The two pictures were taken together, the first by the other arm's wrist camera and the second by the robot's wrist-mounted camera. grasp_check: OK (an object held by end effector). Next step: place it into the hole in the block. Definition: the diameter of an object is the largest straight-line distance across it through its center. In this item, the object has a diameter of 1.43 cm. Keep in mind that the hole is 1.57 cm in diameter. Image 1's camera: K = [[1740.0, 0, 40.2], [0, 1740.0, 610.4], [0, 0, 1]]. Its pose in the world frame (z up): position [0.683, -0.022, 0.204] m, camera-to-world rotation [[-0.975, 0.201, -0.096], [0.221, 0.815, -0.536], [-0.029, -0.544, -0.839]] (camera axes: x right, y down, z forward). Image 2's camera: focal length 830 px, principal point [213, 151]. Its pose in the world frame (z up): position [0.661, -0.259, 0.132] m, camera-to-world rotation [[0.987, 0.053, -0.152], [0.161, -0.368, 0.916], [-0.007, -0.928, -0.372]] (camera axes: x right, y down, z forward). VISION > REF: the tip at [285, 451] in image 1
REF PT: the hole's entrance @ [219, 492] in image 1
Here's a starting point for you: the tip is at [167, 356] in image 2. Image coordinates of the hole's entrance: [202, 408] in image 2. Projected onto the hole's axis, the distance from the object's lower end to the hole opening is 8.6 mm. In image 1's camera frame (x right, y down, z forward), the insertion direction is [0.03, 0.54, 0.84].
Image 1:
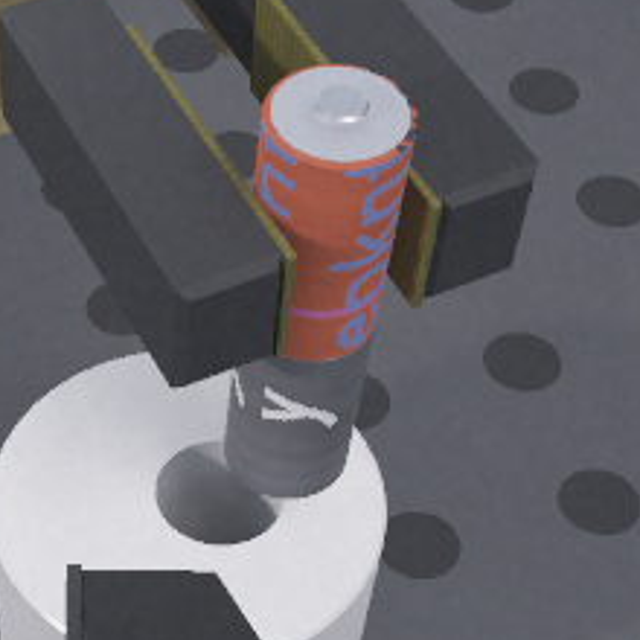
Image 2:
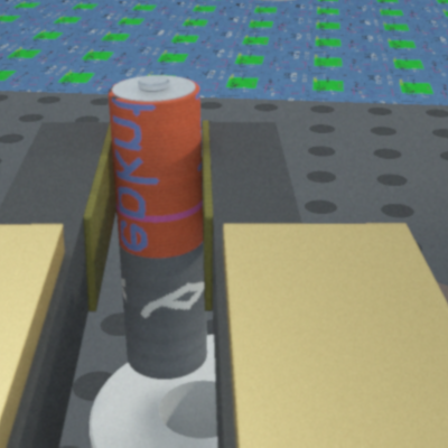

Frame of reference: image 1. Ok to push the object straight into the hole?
No. Move the object 7.1 mm left. Then push it straight in.
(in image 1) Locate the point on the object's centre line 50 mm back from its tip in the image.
[340, 112]
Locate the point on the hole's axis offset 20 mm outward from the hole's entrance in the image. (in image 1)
[230, 384]
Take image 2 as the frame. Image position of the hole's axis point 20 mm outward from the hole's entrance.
[201, 311]
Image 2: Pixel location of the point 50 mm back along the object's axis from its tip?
[153, 87]
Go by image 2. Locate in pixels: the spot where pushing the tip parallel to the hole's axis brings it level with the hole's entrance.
[168, 396]
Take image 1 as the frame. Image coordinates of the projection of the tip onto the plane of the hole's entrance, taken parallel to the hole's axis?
[278, 496]
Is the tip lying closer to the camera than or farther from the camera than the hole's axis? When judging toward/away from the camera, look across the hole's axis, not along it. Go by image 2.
Farther
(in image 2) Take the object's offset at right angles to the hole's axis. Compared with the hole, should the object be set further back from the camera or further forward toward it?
Further forward
